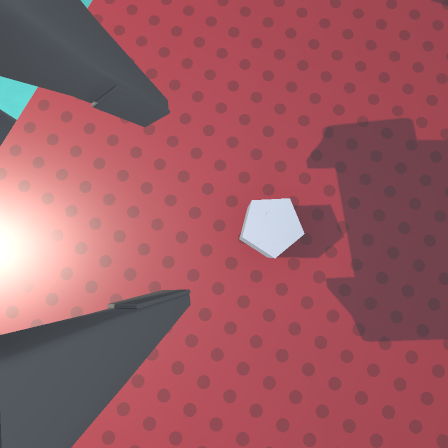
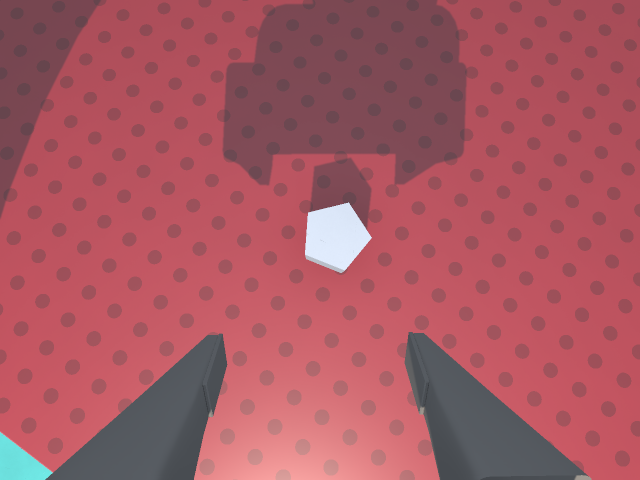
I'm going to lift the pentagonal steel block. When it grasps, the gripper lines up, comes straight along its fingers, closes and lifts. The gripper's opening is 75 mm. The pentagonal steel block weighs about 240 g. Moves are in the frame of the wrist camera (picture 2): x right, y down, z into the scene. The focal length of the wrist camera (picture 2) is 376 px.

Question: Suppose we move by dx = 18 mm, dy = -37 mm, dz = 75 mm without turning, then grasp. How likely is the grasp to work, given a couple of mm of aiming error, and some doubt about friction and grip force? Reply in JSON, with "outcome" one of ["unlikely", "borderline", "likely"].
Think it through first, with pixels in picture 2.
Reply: Open fingertips: (286, 252) and (408, 252)
Their height above the table: 14 mm
Way in: clear.
The fingers overlap it by 19 mm from their tips.
Width at the pads: 35 mm
Once gripped, the pads press on it about 20° from head-on.
Weight: about 240 g
Center of mass: (334, 238)
The pads can hold that.
Answer: {"outcome": "likely"}

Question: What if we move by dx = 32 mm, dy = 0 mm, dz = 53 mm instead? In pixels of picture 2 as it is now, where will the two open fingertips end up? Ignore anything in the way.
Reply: (306, 321) and (441, 320)

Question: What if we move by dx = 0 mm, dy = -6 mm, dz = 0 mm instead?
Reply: (225, 334) and (406, 332)

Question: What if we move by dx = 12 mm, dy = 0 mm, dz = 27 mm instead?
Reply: (263, 333) and (417, 331)

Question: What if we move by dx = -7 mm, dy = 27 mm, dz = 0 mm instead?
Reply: (209, 413) and (390, 411)
